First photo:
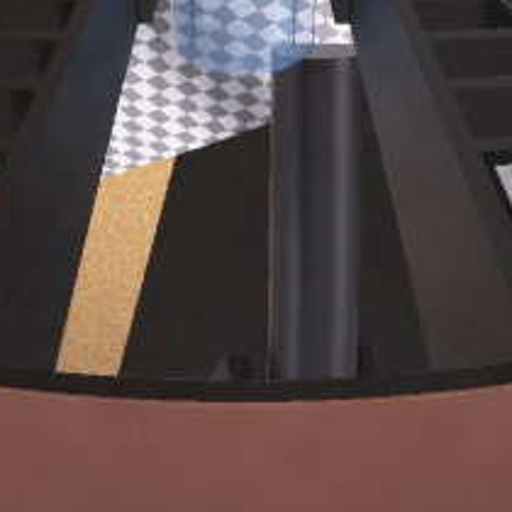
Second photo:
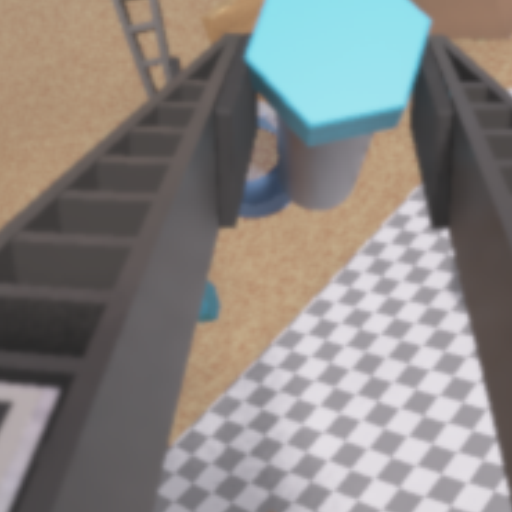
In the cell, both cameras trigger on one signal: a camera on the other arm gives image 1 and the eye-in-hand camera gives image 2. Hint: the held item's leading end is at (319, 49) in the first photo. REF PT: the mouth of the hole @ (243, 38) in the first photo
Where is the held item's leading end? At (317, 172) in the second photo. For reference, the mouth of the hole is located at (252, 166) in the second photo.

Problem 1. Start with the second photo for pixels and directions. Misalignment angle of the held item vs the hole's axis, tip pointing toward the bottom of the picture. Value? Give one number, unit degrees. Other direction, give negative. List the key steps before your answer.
Tip at (317, 172)
50 mm back along its center line: (325, 122)
If it were straight, that would be at (347, 213)
The difference has a component of 89.4 px toward the top of the picture
At about 4.95 px/mm, that's 89.4 / 4.95 = 18.1 mm
Its rear end leans asin(18.1 / 50) = 21° that way, so its tip points toward the bottom of the picture
So: 21
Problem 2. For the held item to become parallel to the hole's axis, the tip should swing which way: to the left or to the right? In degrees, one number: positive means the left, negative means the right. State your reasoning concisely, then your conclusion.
Tip at (317, 172)
50 mm back along its center line: (325, 122)
If it were straight, that would be at (347, 213)
The difference has a component of 19.5 px to the left
At about 5.02 px/mm, that's 19.5 / 5.02 = 3.9 mm
Its rear end leans asin(3.9 / 50) = 4° that way, so its tip points to the right
So: 4
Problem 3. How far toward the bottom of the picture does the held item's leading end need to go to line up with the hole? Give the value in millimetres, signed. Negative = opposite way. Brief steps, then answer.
Tip at (317, 172), hole at (252, 166)
Gap along the axis ≈ 5.4 mm
Pushed straight in, it lands at (315, 169)
Its miss has a component of 4.0 px toward the bottom of the picture
Scale that way ≈ 3.85 px/mm
Offset = 4.0 / 3.85 = 1.0 mm
So: -1.0
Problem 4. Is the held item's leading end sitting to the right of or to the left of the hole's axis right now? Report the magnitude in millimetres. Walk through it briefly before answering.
Tip at (317, 172), hole at (252, 166)
Gap along the axis ≈ 5.4 mm
Pushed straight in, it lands at (315, 169)
Its miss has a component of 62.2 px to the right
Scale that way ≈ 3.93 px/mm
Offset = 62.2 / 3.93 = 15.8 mm
So: Right, 15.8 mm
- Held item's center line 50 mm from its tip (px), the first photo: (315, 274)
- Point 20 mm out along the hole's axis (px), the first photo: (243, 120)
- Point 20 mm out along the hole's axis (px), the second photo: (257, 179)
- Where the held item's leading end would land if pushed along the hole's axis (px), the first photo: (320, 26)
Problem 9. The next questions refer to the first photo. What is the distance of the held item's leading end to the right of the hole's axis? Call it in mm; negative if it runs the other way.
15.1
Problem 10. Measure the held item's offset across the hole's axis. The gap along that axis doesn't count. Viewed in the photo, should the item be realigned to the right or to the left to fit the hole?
Left
